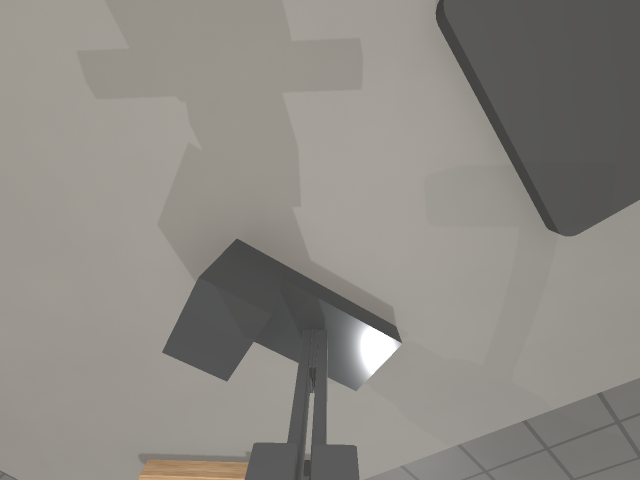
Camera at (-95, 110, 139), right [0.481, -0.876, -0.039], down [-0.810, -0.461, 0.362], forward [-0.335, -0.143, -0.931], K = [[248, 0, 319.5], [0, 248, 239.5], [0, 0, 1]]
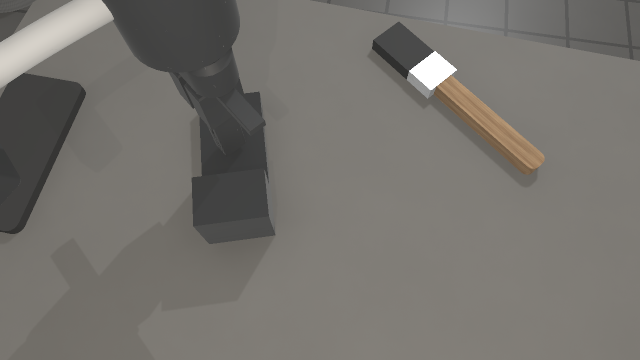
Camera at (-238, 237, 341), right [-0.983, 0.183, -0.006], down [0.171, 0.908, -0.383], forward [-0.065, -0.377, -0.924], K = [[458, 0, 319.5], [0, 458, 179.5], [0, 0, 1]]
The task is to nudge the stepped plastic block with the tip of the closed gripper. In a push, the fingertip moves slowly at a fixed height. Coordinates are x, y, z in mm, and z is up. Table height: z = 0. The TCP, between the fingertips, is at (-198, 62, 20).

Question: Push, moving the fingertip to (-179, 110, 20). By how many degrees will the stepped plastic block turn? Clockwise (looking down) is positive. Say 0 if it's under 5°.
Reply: -13
